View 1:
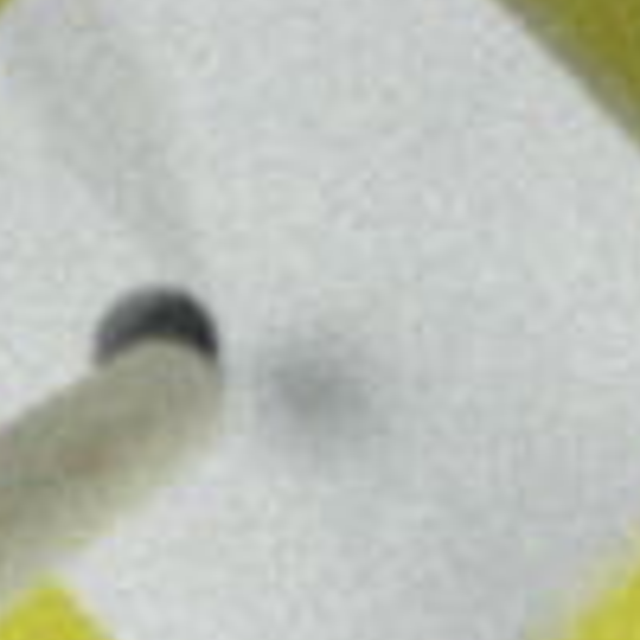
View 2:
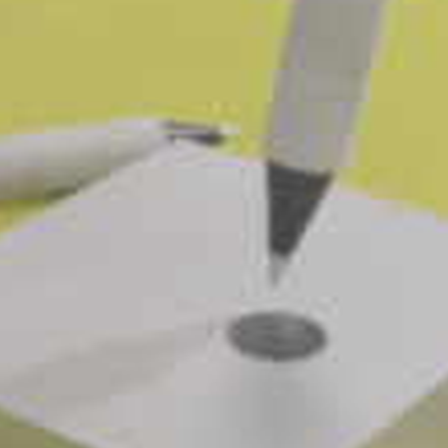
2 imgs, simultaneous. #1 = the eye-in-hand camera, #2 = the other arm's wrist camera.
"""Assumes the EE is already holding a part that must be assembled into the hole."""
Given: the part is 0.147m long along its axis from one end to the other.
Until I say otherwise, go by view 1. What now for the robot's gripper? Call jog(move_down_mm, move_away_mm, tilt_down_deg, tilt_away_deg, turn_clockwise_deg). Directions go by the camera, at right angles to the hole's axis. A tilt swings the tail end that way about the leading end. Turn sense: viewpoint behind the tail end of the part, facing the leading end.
jog(-1.1, 7.1, -11, 3, 0)
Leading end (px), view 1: [222, 365]
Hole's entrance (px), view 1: [155, 353]
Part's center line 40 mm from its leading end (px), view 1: [50, 482]
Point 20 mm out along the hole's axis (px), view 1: [58, 355]
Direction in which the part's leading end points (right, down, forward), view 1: [0.20, -0.11, 0.97]
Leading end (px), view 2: [272, 282]
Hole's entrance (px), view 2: [276, 335]
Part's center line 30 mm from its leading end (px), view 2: [332, 32]
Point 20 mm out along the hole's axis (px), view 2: [285, 173]
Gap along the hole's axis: 3.0 mm
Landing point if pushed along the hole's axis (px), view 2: [271, 305]
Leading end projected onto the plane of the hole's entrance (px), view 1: [235, 365]
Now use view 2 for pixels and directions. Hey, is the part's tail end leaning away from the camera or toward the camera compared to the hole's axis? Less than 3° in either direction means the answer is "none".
Away
